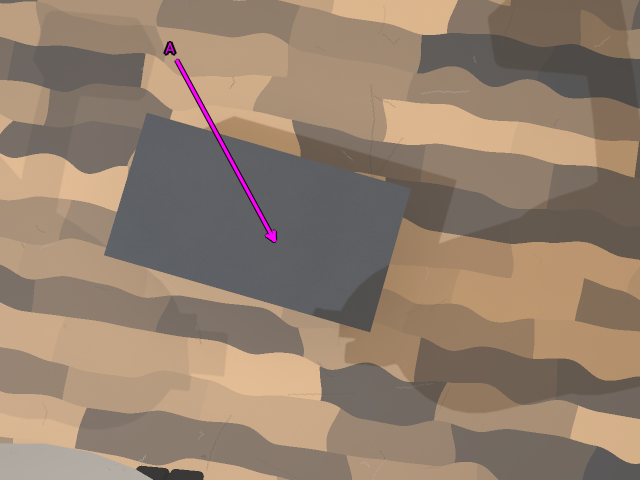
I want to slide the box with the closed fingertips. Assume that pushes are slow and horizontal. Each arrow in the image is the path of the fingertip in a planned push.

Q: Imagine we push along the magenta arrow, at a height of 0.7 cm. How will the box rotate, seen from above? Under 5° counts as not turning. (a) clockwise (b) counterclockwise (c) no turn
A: b
